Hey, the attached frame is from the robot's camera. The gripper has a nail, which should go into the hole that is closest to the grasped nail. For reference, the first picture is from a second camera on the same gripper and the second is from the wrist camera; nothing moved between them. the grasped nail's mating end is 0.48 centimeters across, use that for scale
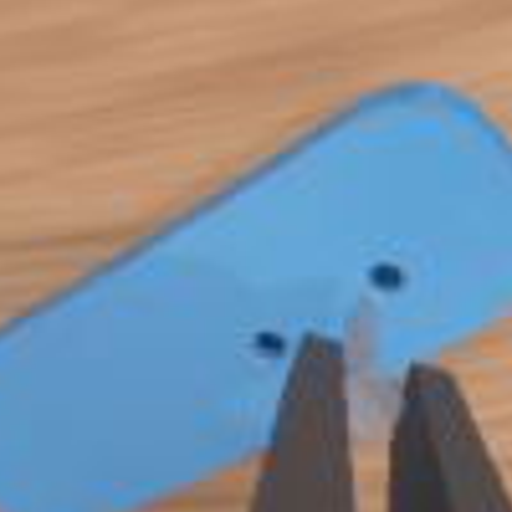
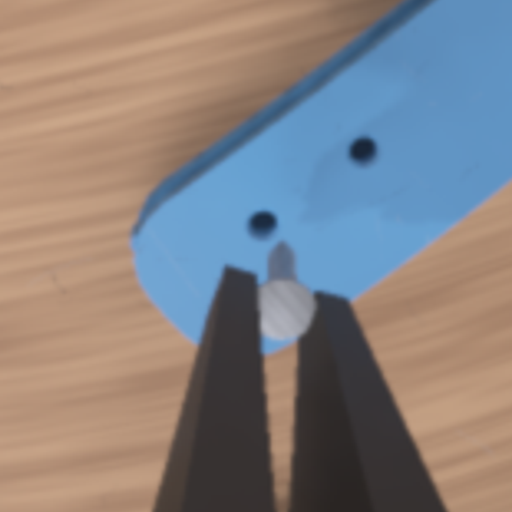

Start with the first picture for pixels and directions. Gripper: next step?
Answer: Tilt the nail's back end 7 degrees to the left, pivoting on its tip. Shift the nail 2.8 mm to the right. Then push it straight in.
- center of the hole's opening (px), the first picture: [385, 281]
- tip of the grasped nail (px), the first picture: [363, 294]
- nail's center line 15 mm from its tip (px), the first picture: [362, 346]
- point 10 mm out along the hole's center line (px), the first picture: [378, 311]
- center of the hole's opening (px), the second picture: [263, 224]
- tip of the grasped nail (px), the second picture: [282, 241]
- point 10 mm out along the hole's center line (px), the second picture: [269, 246]
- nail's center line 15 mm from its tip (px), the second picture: [282, 273]
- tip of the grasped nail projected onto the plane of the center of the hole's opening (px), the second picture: [278, 228]
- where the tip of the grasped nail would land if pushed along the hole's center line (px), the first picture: [367, 275]
